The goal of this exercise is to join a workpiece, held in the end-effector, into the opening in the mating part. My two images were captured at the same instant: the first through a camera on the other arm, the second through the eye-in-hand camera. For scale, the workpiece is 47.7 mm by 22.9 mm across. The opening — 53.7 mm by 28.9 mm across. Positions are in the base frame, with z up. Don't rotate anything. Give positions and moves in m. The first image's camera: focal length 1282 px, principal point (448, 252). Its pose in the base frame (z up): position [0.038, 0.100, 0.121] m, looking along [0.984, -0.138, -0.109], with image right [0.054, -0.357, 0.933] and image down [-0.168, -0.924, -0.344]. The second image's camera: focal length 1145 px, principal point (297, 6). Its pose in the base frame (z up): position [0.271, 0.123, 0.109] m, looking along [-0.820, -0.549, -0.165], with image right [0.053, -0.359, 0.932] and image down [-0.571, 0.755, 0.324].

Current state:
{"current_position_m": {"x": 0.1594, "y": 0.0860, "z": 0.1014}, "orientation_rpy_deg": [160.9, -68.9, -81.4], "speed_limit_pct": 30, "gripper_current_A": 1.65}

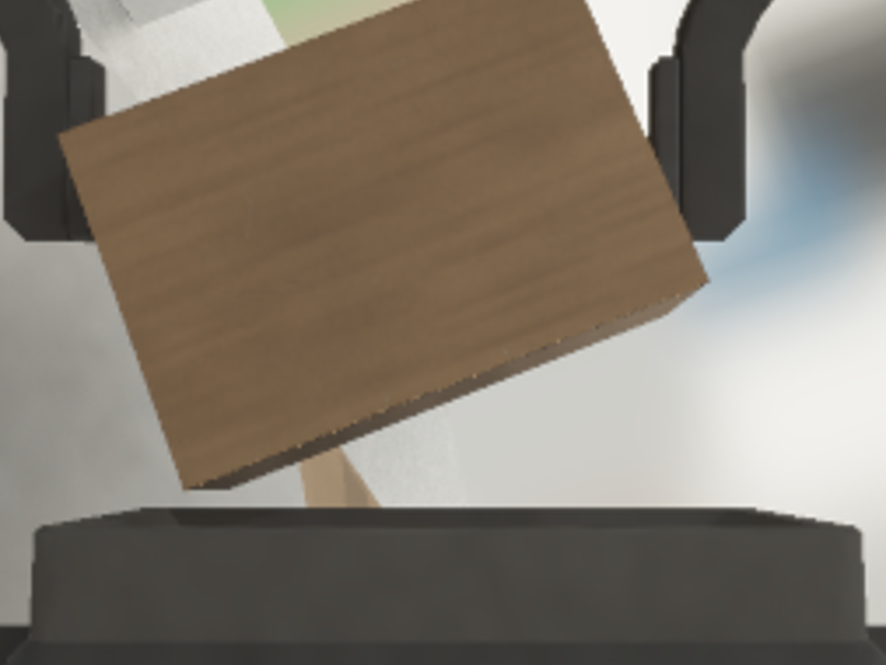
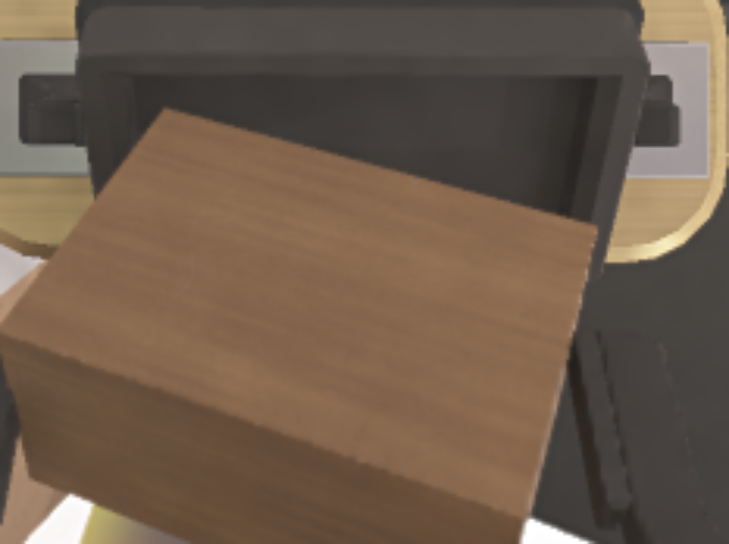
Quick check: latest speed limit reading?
30%
